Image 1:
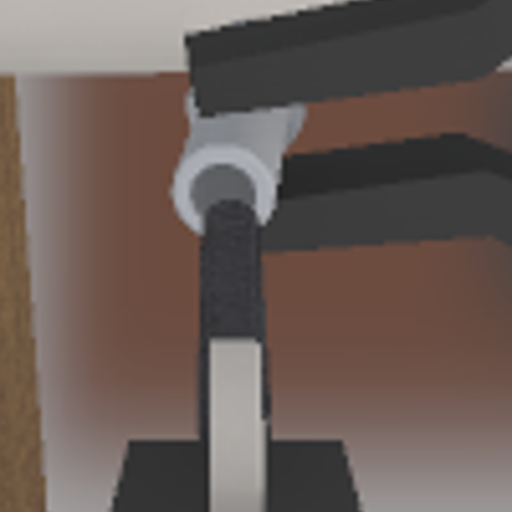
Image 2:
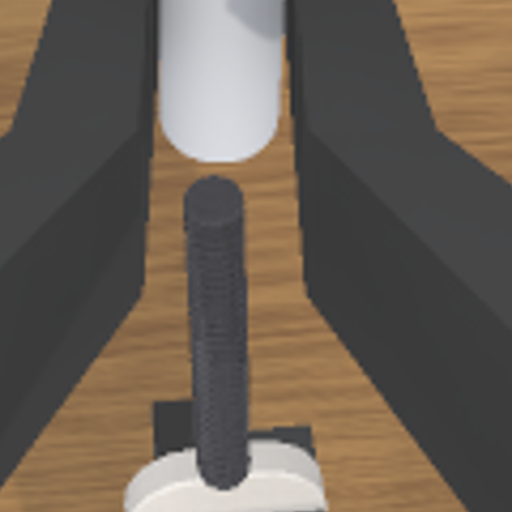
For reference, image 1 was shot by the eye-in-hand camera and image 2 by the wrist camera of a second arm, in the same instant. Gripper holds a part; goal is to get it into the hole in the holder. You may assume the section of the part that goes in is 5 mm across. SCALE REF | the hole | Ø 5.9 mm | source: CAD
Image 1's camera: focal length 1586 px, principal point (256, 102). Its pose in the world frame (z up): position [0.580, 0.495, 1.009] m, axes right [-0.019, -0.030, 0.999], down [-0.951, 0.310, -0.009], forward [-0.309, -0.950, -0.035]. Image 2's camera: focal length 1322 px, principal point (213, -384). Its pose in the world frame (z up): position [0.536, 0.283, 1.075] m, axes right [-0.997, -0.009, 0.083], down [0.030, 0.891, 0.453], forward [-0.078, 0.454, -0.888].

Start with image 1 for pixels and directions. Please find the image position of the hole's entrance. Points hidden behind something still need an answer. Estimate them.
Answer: (223, 195)
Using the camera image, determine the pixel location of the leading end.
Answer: (230, 224)
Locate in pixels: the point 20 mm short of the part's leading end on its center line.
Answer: (232, 338)
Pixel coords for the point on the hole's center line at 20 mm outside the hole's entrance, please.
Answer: (198, 290)
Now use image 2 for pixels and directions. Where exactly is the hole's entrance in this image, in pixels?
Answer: (219, 116)
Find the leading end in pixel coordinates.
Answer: (213, 197)
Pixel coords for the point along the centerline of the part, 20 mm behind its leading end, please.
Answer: (220, 368)
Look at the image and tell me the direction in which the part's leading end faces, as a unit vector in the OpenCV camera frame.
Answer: [-0.03, -0.91, -0.41]
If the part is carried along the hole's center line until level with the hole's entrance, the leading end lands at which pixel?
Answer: (214, 131)
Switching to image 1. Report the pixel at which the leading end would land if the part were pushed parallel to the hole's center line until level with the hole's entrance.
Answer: (238, 190)
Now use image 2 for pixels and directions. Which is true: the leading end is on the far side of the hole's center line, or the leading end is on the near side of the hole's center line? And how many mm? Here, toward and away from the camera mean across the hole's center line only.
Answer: 1.4 mm to the near side
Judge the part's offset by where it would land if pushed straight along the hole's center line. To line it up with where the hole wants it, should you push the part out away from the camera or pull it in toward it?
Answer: Push out
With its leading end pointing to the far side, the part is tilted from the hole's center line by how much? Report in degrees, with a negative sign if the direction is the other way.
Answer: 5.3
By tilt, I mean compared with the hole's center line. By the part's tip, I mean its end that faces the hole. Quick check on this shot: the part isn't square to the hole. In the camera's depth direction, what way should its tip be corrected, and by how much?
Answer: Toward the camera, 5.3°
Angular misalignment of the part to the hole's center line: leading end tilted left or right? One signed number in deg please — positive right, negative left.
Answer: -2.4
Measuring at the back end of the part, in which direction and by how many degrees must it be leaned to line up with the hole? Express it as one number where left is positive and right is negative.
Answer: +2.4°
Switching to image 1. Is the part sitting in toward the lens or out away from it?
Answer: in
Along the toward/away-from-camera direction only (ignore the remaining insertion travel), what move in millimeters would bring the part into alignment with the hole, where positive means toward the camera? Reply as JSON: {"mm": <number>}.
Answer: {"mm": -0.8}
